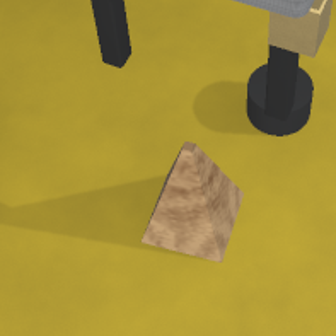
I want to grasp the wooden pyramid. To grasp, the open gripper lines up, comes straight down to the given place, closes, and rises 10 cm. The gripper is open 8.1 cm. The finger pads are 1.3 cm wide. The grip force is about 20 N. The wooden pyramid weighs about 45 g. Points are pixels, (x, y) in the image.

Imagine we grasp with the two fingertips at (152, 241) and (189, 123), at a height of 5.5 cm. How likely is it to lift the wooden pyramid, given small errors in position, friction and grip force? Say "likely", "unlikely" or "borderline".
likely
